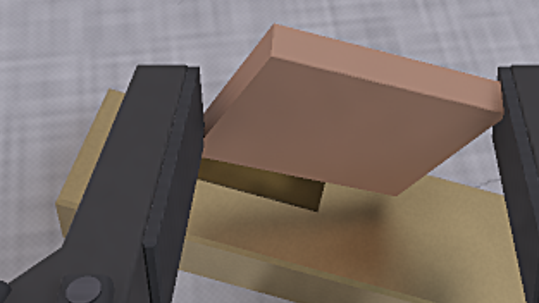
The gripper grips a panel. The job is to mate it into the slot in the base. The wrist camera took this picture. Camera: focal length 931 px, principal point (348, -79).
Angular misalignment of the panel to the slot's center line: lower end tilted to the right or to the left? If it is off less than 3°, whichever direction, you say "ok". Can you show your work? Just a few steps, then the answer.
Lower end at (297, 162)
30 mm back along its center line: (361, 102)
If it were straight, that would be at (313, 86)
The difference has a component of 49.8 px to the right
At about 5.46 px/mm, that's 49.8 / 5.46 = 9.1 mm
Its upper end leans asin(9.1 / 30) = 18° that way, so its lower end points to the left
Answer: left
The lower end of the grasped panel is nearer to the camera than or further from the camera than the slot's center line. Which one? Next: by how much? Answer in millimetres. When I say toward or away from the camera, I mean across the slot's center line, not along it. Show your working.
Lower end at (297, 162), slot at (217, 165)
Gap along the axis ≈ 13.8 mm
Pushed straight in, it lands at (291, 191)
Its miss has a component of 17.2 px nearer to the camera
Scale that way ≈ 4.29 px/mm
Offset = 17.2 / 4.29 = 4.0 mm
Answer: 4.0 mm nearer
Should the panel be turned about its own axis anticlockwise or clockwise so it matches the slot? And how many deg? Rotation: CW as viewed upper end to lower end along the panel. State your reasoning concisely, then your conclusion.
Across its lower end, its midline runs from (191, 140) to (395, 182)
Matched to the slot, that would run from (197, 117) to (393, 204)
So it's rolled about 13° anticlockwise
Answer: 13° clockwise
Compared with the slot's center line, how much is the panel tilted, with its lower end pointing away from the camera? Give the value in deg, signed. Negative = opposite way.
3
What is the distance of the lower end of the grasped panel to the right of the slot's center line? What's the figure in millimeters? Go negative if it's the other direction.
16.8
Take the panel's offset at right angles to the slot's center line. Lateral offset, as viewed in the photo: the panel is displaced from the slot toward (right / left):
Right
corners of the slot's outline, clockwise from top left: (120, 120), (326, 176), (317, 212), (105, 154)
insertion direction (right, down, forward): [-0.13, 0.65, 0.74]
